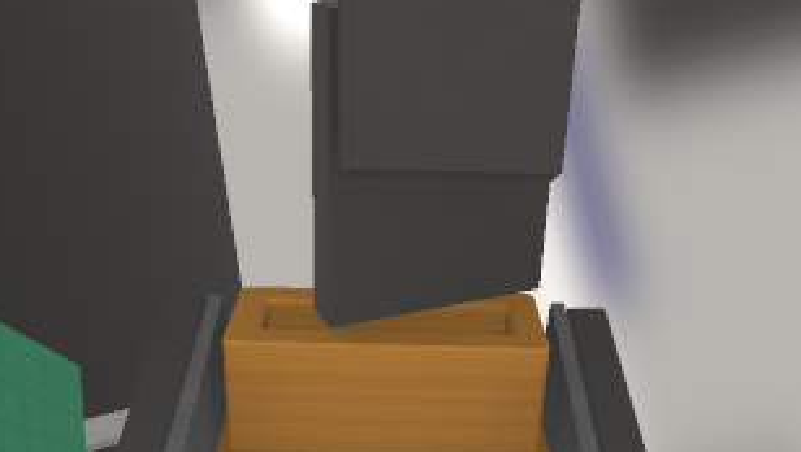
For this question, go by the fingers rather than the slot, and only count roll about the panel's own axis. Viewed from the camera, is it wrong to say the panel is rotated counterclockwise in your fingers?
No

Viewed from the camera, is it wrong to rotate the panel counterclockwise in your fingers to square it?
Yes

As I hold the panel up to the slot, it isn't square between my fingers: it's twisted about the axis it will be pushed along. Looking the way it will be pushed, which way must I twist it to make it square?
Clockwise

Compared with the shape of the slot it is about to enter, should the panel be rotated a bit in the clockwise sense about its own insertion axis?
Yes

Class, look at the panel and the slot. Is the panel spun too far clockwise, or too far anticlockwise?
anticlockwise

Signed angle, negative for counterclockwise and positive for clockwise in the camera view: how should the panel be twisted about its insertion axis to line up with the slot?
25°

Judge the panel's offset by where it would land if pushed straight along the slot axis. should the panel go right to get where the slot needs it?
no

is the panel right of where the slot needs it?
yes

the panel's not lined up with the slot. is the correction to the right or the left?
to the left
